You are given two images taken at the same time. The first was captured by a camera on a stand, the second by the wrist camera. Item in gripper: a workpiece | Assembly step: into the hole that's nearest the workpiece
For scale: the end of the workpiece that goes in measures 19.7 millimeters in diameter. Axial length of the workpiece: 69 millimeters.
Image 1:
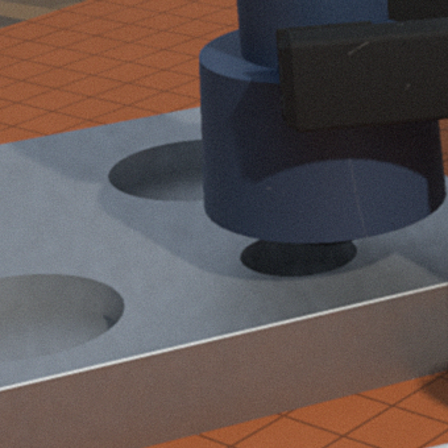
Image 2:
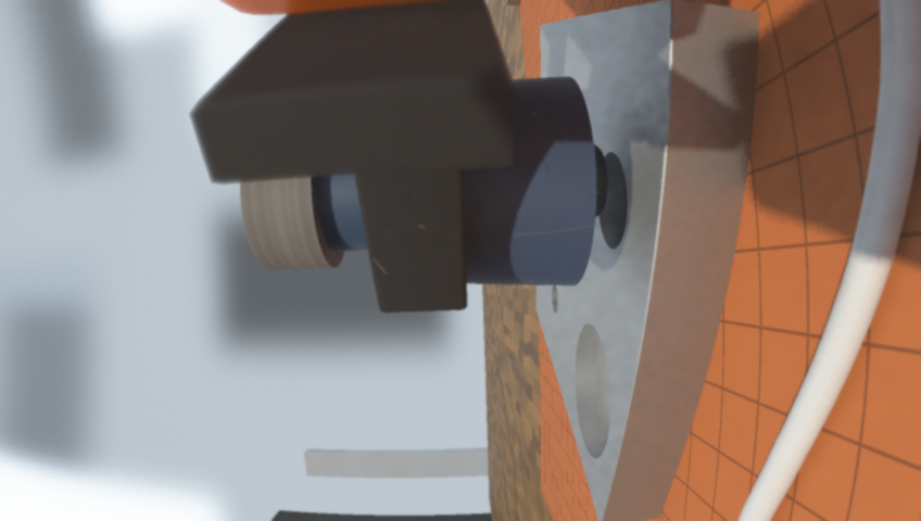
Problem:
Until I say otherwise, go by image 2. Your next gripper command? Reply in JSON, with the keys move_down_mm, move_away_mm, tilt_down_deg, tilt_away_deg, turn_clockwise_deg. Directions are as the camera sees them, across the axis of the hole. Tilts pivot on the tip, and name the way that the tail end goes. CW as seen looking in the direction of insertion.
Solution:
{"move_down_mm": 4.2, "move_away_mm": 3.4, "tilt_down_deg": 0, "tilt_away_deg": 0, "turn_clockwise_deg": 0}
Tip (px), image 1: [327, 230]
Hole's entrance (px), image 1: [298, 253]
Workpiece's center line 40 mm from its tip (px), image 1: [312, 11]
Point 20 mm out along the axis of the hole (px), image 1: [291, 147]
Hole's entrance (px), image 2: [611, 200]
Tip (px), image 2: [597, 180]
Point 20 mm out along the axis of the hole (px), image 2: [520, 202]
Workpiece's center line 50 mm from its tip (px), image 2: [355, 188]
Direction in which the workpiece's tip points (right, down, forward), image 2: [1.00, -0.04, 0.01]
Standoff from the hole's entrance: 4 mm
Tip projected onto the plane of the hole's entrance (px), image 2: [615, 180]
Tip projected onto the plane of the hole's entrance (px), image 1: [328, 251]
